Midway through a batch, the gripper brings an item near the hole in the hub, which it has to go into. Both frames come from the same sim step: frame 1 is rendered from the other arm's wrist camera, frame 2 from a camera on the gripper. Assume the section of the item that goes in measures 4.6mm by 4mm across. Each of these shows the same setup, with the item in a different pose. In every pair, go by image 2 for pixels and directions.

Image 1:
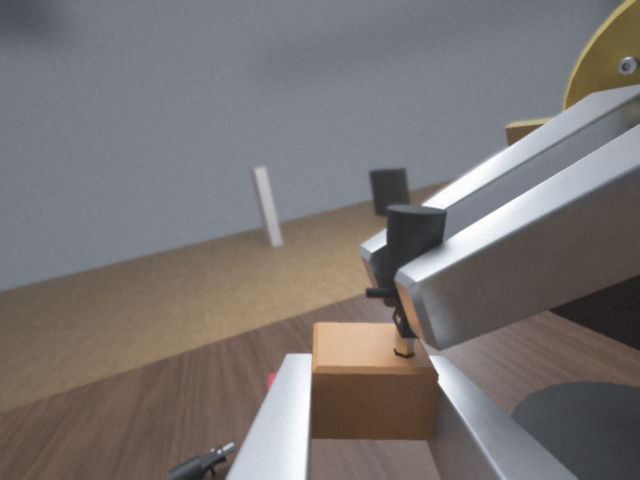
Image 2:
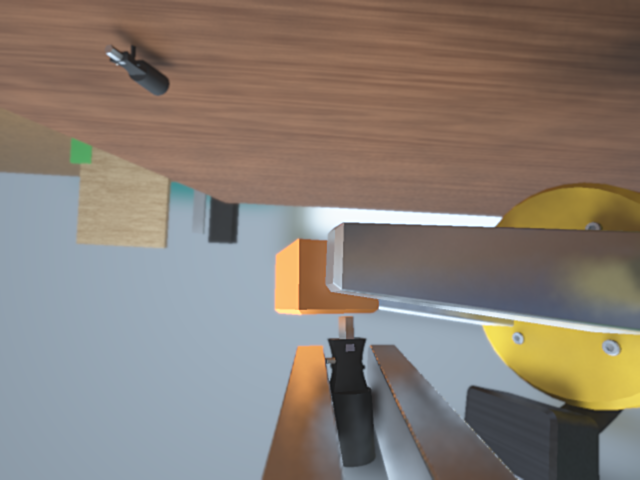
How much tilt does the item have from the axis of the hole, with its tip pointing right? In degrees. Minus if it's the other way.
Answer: 0

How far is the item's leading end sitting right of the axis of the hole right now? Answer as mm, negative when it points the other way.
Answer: +0.1

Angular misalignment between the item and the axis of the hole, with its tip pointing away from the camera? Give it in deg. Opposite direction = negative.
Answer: 0

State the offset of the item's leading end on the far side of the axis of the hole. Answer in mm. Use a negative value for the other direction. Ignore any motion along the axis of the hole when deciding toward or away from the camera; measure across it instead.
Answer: +0.3

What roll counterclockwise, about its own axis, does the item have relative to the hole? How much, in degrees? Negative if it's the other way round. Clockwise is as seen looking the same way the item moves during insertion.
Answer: 0
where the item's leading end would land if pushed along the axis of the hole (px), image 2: [346, 313]

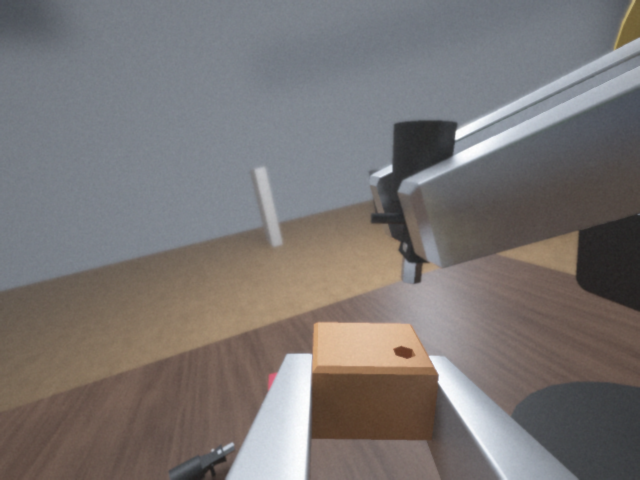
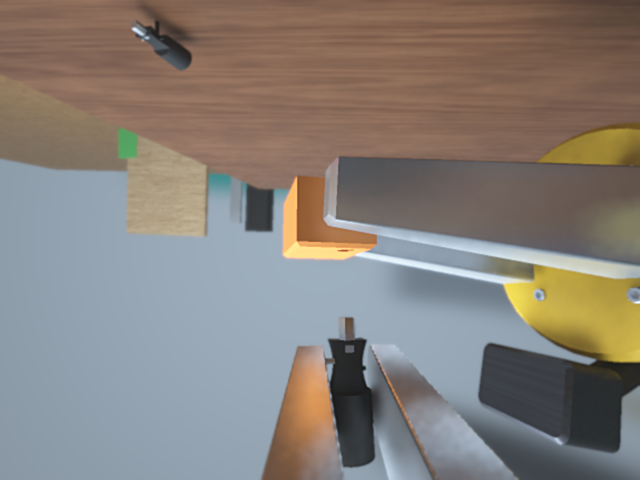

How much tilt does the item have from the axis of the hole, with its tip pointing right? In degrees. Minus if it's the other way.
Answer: 0

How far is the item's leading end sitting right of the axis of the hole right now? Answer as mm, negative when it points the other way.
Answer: 0.0

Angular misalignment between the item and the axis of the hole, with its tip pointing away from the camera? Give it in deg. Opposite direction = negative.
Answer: 0

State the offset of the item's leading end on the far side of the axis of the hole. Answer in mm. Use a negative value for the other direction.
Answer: 0.0

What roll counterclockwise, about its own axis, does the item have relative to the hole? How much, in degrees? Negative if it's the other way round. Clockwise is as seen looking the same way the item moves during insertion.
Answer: 0
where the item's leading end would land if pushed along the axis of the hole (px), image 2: [345, 250]

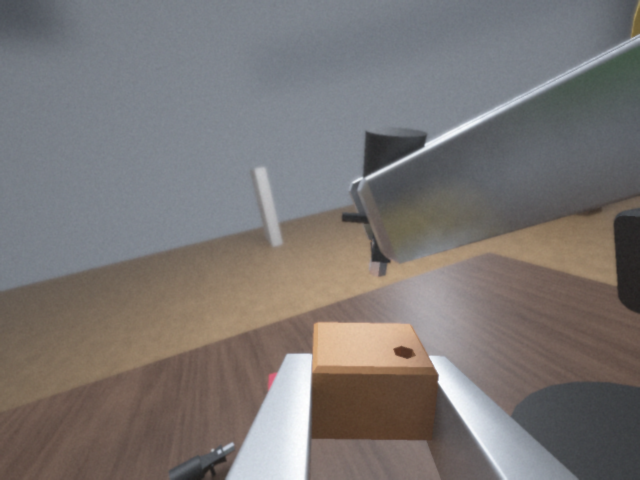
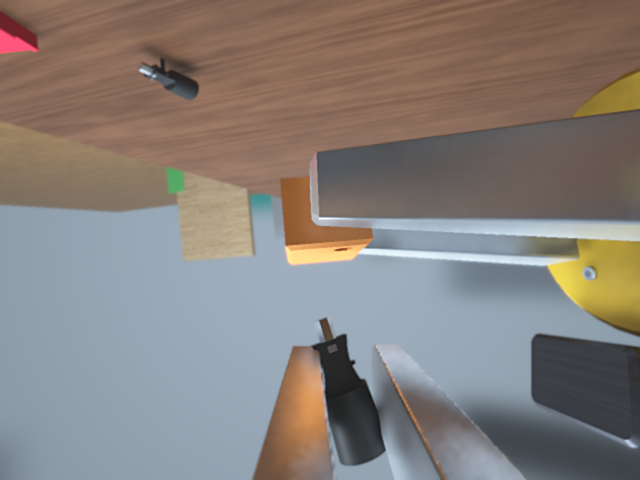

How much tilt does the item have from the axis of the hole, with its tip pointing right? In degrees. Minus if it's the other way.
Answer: -13

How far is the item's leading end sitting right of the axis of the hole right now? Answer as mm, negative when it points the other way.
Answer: -7.8

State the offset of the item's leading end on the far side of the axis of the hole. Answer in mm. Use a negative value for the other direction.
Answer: +5.4

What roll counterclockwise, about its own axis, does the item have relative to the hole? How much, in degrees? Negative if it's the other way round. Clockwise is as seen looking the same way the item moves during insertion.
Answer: -6
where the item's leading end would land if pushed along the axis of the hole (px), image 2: [315, 255]

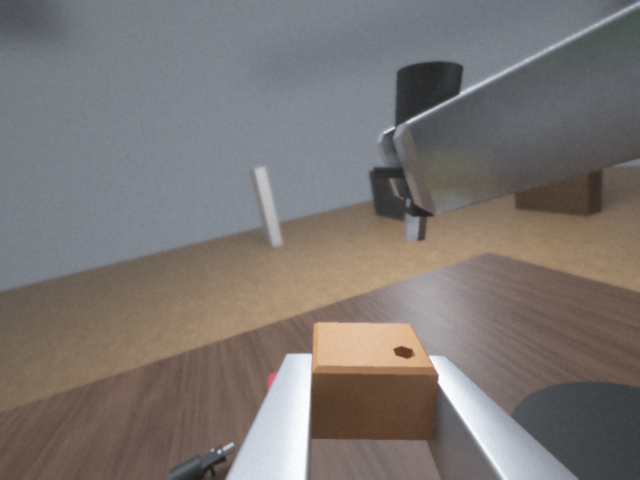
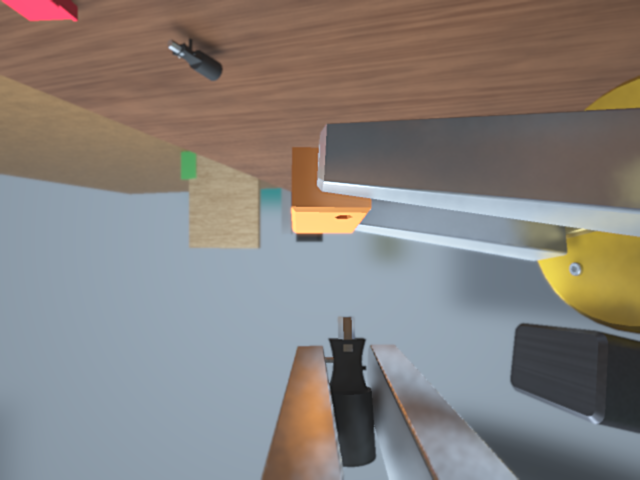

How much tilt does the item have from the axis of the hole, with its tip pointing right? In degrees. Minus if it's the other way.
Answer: 0

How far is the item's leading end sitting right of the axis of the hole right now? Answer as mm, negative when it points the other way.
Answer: 0.0

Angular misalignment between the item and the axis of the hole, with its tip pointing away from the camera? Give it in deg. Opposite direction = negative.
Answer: 0

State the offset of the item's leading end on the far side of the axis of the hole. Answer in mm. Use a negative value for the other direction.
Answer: 0.0

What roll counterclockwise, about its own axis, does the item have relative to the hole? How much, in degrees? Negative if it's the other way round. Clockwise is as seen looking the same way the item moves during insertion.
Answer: 0
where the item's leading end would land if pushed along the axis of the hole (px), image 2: [343, 217]

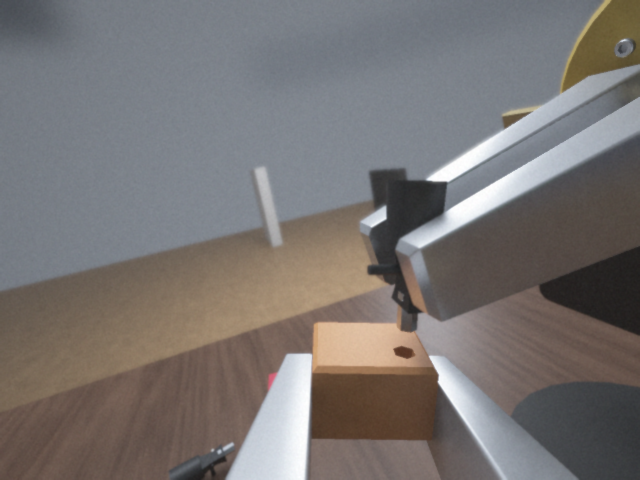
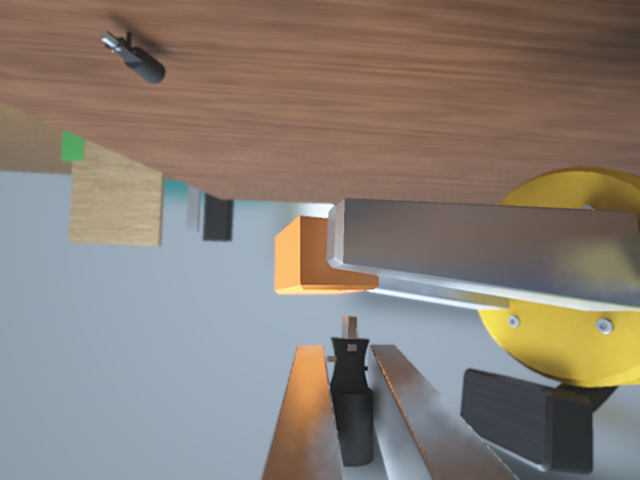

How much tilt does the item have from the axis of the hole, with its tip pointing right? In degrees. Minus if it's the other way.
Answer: +3

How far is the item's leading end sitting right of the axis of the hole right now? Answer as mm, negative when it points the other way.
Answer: +0.9

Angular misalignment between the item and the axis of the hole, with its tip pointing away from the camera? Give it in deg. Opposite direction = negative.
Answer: +1

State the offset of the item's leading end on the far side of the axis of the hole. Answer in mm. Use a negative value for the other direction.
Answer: +0.7

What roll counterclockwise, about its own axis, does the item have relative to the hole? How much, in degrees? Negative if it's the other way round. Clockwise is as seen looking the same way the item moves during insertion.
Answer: +9
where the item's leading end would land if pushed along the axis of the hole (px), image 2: [349, 290]
